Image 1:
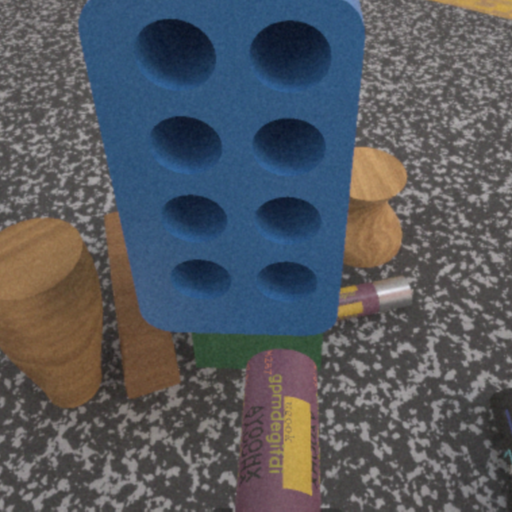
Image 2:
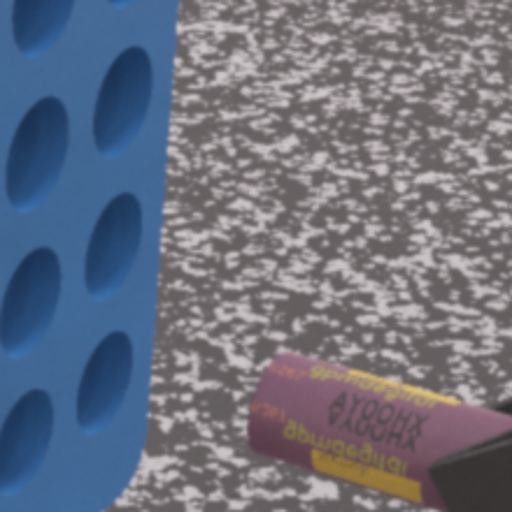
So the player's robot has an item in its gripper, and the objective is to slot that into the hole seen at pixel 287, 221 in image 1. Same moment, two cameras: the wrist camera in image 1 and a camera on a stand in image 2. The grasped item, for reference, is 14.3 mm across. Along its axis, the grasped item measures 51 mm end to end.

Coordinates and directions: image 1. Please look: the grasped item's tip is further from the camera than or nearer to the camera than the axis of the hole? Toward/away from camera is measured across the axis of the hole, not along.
further

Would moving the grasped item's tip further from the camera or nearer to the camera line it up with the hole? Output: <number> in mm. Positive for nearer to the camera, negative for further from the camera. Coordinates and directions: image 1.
+16
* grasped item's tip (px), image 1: (281, 368)
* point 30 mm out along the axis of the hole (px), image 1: (284, 343)
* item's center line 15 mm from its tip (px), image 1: (279, 446)
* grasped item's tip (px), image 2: (271, 402)
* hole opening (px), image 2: (113, 246)
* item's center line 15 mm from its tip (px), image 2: (376, 434)
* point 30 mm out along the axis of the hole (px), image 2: (316, 304)
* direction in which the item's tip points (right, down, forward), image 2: [-0.77, -0.29, 0.57]
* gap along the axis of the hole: 25 mm
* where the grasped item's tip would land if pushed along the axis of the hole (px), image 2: (104, 350)
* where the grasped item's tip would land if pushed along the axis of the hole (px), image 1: (284, 267)

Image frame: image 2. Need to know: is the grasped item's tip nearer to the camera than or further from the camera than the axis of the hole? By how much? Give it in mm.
7 mm further

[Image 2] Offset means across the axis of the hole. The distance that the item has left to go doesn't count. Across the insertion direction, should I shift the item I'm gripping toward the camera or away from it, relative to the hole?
I should shift it toward the camera.
